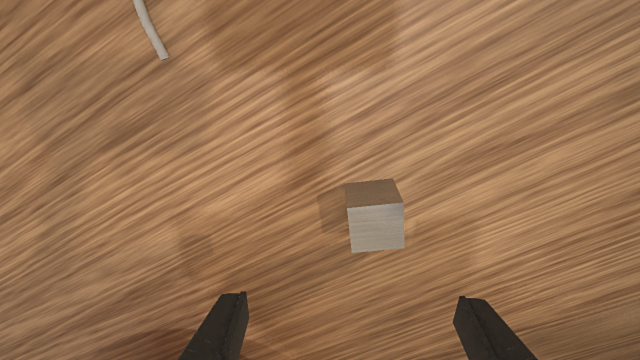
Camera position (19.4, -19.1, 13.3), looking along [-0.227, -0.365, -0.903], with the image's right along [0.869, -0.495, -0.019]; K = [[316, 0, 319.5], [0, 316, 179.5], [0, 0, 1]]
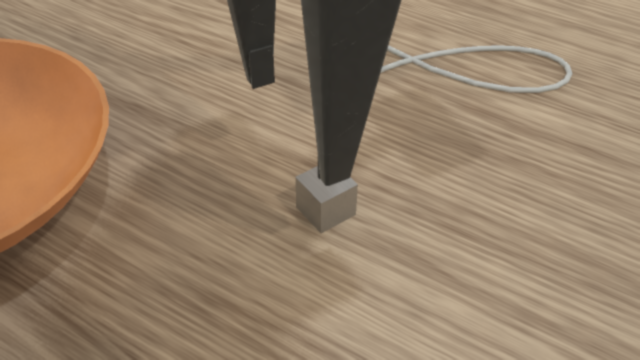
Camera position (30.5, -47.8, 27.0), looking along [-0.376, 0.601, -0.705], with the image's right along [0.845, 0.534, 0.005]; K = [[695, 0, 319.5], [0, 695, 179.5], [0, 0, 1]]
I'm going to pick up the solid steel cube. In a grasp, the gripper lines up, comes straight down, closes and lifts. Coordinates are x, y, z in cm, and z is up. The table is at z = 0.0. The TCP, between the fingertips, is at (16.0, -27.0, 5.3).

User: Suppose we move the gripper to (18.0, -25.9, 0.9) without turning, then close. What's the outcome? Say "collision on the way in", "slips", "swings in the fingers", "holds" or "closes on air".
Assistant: holds

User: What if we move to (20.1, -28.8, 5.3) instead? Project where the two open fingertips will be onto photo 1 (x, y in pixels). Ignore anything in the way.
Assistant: (380, 295) and (594, 299)

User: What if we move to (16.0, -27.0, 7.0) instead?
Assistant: (236, 347) and (475, 352)
